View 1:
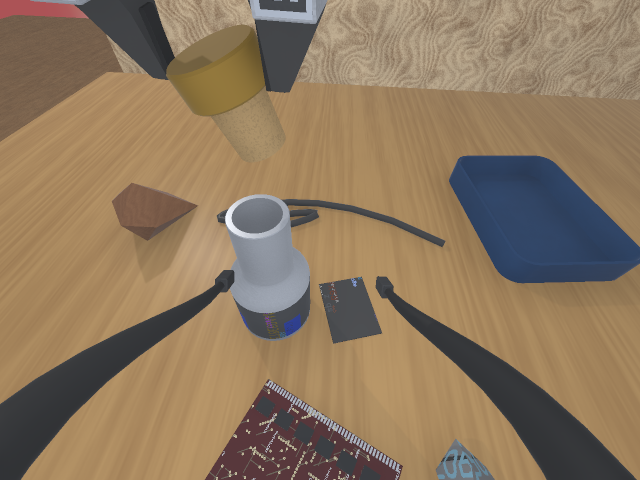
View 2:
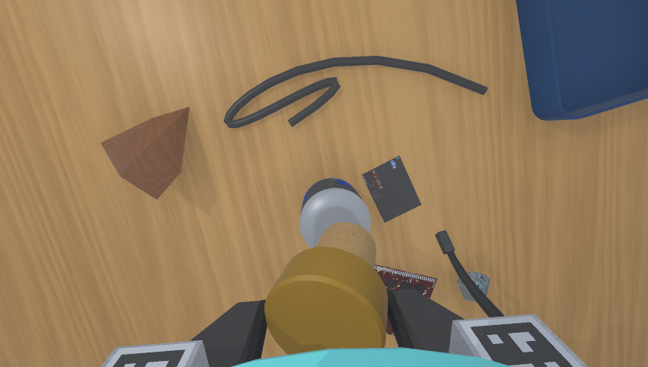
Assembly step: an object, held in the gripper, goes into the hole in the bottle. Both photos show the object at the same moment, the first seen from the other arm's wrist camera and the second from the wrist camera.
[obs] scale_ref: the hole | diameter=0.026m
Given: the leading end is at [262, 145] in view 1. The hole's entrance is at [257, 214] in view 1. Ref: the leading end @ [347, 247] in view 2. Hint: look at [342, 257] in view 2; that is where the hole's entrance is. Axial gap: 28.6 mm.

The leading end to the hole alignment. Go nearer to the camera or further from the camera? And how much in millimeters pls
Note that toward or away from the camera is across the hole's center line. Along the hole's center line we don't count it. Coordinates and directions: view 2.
18.5 mm further
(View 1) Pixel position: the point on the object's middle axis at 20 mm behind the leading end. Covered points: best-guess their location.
[240, 106]
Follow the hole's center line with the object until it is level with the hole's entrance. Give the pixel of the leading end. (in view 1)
[269, 191]
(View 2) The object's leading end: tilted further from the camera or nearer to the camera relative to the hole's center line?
nearer
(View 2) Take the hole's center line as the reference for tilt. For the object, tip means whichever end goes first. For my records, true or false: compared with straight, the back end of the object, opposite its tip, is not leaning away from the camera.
False
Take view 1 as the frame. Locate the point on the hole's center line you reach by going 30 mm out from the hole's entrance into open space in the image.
[247, 165]
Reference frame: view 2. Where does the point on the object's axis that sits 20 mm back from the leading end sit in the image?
[337, 277]
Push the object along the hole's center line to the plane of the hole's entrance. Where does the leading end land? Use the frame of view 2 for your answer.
[341, 224]
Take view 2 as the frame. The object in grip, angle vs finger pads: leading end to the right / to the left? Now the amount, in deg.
18° right
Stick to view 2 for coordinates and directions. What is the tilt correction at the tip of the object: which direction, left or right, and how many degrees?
Left, 19°
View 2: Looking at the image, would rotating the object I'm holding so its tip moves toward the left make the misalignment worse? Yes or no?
No
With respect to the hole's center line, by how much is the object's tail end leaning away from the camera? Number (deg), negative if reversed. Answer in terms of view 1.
0
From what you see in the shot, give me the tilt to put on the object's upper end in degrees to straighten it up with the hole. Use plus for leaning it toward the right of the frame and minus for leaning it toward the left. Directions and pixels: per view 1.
19°
